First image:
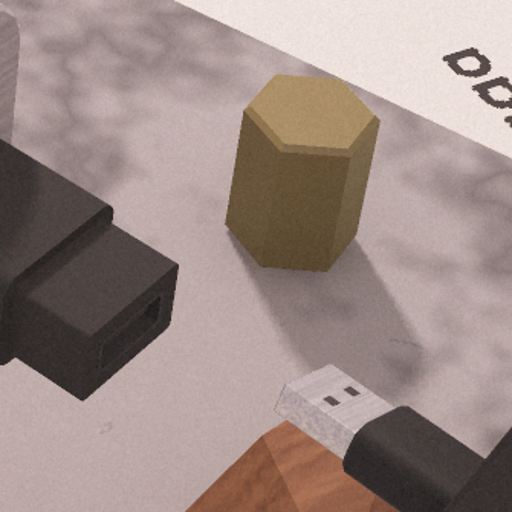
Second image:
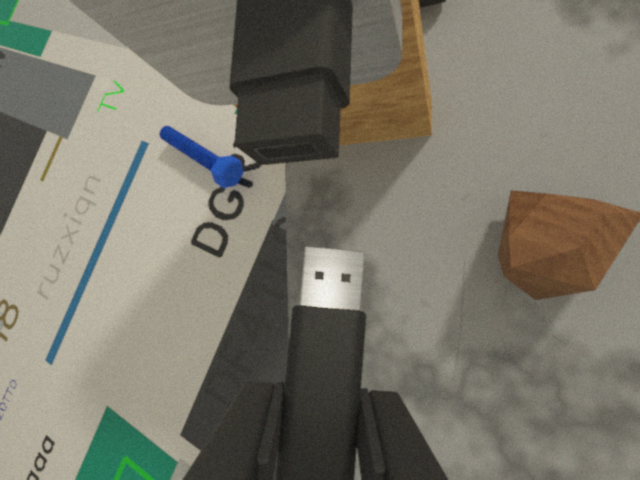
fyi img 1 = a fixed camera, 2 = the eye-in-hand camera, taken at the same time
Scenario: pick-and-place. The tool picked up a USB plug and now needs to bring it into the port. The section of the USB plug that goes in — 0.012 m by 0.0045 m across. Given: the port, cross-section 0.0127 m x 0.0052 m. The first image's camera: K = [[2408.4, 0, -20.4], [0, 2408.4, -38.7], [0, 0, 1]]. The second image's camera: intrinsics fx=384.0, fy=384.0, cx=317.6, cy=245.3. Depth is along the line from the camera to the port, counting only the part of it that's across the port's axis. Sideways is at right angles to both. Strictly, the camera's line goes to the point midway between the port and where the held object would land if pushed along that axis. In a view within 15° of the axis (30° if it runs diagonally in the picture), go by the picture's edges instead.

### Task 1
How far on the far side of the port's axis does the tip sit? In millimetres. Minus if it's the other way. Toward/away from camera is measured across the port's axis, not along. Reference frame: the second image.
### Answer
-1
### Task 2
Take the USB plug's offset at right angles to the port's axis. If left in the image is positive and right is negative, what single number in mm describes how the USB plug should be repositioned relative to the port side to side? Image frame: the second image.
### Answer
+11 mm
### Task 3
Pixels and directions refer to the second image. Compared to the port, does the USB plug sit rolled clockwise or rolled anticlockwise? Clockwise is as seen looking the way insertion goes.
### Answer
clockwise
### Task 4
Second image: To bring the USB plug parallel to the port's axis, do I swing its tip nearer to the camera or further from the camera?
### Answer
further
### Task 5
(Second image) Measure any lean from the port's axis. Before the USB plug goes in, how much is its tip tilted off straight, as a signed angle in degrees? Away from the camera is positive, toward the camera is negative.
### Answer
-2°
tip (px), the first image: [301, 386]
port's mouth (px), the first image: [130, 332]
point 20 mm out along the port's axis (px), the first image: [250, 408]
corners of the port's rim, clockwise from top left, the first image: [103, 343], [160, 294], [156, 321], [99, 370]
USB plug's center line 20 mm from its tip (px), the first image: [422, 471]
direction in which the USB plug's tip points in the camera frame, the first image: [-0.72, -0.46, 0.52]
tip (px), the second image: [334, 249]
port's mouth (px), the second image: [287, 151]
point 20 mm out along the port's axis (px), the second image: [282, 241]
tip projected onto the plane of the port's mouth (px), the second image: [338, 151]
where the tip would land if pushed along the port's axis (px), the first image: [175, 307]
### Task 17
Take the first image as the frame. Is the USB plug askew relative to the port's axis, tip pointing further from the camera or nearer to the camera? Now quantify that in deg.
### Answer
further, 1°
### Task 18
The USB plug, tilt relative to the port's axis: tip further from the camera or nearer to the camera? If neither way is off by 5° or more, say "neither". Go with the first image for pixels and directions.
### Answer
neither
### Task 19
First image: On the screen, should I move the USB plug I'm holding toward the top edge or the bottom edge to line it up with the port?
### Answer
bottom
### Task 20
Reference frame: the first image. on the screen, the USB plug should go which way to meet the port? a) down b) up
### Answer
a
